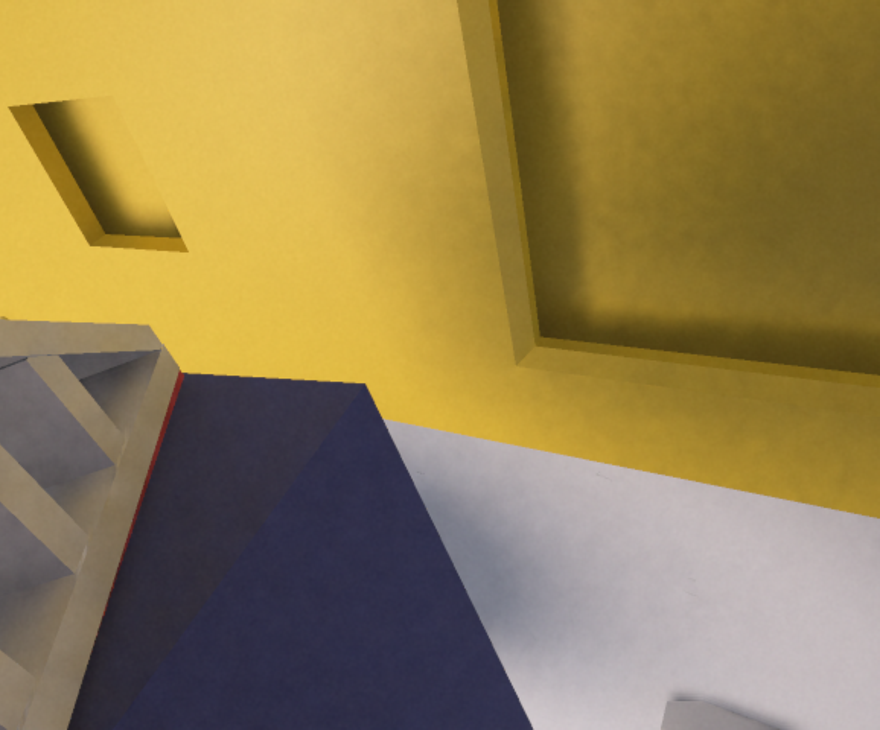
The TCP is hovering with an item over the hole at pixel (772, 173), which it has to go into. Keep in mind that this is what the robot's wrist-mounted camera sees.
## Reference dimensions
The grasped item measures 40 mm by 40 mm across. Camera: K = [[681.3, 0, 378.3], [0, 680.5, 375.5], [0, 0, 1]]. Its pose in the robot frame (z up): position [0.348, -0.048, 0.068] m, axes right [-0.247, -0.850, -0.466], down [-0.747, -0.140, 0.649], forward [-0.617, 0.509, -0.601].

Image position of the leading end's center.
[266, 545]

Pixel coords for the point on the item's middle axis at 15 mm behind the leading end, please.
[150, 709]

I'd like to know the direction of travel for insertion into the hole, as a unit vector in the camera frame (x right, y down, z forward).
[0.47, -0.65, 0.60]

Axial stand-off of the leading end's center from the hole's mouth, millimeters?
36 mm

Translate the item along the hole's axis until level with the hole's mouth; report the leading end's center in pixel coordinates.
[440, 299]

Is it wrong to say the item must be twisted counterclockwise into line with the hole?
Yes

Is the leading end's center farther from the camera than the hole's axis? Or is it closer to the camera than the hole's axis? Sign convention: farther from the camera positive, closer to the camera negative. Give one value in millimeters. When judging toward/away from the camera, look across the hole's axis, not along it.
29

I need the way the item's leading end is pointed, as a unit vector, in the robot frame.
[0.00, 0.00, -1.00]

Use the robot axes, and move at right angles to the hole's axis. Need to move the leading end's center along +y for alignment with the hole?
no

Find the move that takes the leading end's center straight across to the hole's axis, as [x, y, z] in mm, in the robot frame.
[15.6, -32.8, 0.0]
